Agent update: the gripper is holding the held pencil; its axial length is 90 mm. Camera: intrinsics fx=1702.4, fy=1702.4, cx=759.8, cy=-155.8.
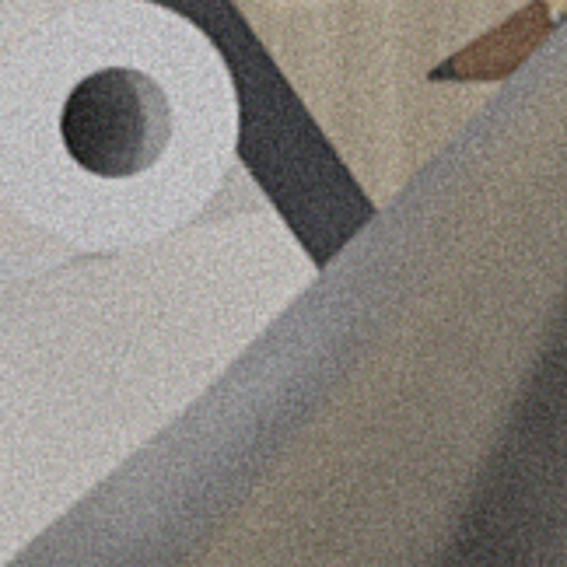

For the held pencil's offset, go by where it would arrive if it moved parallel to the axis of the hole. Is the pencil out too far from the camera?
Yes
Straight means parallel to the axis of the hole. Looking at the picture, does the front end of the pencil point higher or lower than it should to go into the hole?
lower
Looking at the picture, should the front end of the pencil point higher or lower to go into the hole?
higher
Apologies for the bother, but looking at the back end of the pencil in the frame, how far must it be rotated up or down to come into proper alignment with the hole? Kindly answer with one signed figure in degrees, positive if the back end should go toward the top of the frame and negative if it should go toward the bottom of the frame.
-3°
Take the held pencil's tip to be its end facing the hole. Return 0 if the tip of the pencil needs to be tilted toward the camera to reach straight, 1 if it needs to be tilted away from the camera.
1
